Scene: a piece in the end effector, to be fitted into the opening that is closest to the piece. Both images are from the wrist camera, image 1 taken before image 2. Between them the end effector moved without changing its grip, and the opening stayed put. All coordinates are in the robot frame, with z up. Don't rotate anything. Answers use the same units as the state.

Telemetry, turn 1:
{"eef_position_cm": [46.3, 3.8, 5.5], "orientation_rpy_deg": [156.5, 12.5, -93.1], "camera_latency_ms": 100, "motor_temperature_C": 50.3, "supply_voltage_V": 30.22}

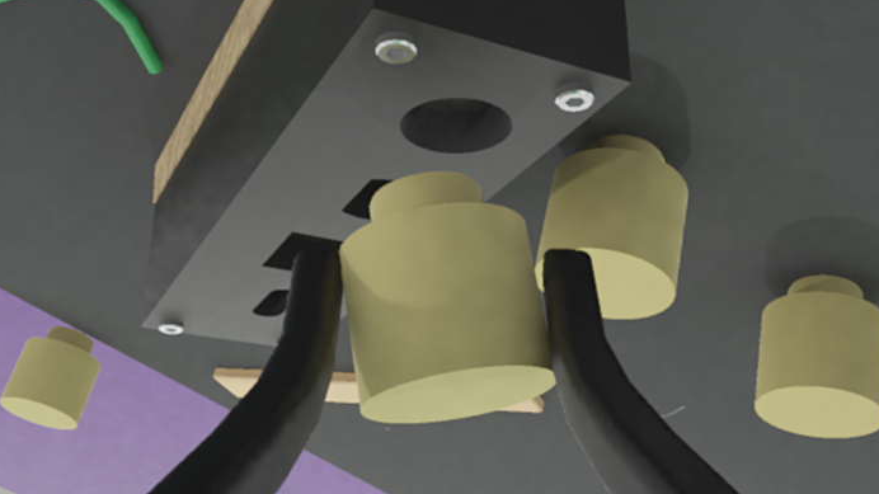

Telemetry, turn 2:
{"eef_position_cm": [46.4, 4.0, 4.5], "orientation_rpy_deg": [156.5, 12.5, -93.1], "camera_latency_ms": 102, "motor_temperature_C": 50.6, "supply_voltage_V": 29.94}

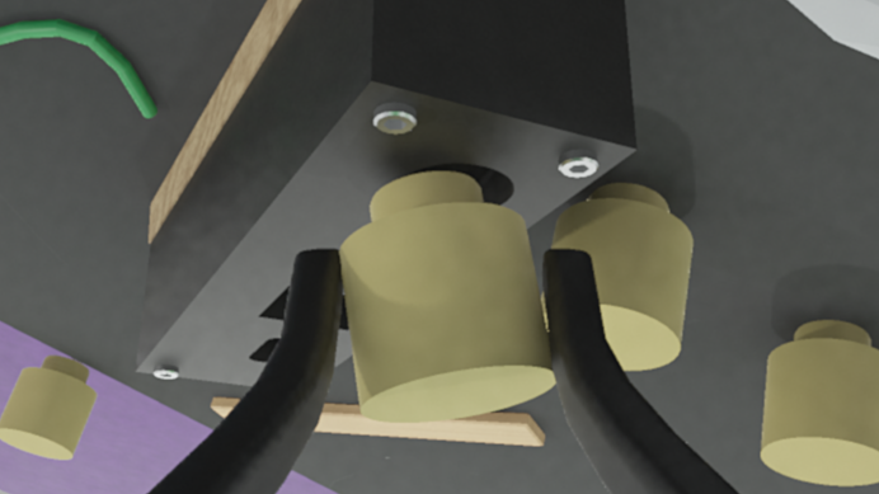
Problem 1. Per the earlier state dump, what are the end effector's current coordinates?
[46.4, 4.0, 4.5]

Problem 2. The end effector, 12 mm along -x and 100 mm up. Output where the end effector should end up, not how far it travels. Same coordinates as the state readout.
[45.2, 4.0, 14.5]
